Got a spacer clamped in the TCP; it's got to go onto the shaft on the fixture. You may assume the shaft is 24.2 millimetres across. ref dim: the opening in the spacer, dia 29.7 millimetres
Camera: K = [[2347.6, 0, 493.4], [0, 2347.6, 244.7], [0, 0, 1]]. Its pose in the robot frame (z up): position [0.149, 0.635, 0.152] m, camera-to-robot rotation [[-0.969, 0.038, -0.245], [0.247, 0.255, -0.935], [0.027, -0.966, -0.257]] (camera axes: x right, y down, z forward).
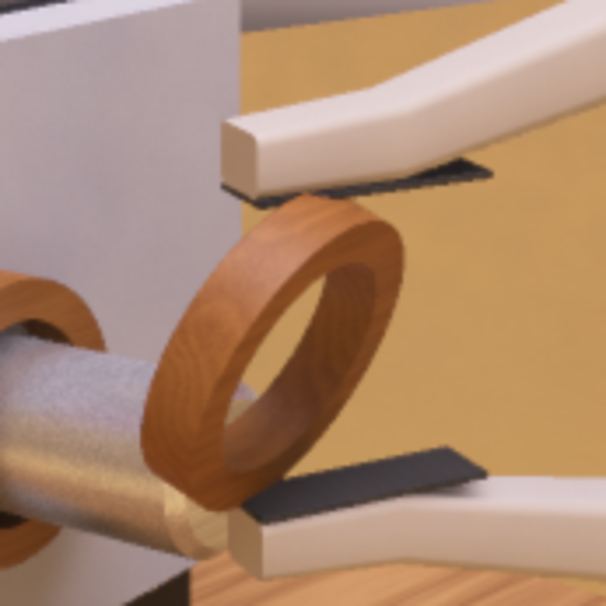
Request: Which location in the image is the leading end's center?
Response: [251, 334]
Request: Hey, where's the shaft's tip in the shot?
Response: [231, 473]
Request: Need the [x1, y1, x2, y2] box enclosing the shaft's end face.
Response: [186, 399, 273, 548]
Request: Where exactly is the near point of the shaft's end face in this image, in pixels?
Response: [189, 466]
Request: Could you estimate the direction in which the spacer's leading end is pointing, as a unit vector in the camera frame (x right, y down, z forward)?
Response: [-0.81, -0.50, 0.32]
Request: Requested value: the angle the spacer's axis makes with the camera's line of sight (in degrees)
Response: 67°
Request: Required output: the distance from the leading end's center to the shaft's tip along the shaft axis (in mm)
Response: 12 mm
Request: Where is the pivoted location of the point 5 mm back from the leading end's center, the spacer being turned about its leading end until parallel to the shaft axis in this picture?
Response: [285, 341]
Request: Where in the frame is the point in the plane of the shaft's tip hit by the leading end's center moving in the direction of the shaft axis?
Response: [174, 319]
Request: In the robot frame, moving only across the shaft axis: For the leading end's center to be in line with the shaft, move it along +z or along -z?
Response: -z
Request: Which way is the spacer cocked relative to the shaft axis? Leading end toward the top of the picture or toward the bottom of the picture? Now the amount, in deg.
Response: Up, 20°
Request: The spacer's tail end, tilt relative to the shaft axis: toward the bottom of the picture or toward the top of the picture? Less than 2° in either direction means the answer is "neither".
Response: Down
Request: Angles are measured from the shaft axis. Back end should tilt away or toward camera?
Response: toward
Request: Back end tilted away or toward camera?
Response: away
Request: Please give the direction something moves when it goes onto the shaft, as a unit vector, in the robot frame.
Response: [0.73, -0.68, 0.00]
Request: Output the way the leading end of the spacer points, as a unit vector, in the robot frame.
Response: [0.68, -0.63, 0.37]
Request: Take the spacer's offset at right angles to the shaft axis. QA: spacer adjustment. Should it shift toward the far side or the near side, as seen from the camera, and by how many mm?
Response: Far side, 21 mm
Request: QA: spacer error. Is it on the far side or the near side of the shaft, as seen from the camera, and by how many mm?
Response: Near side, 21 mm
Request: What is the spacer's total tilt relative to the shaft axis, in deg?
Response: 22°
